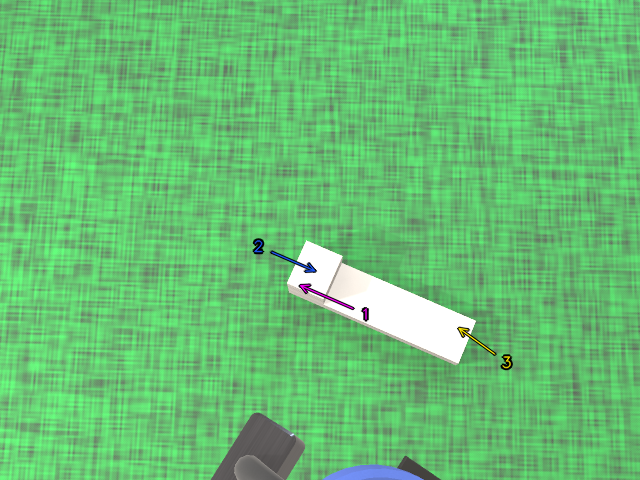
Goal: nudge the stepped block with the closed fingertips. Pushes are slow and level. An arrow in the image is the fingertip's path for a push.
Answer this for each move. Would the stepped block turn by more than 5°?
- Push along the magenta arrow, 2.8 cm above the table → Yes
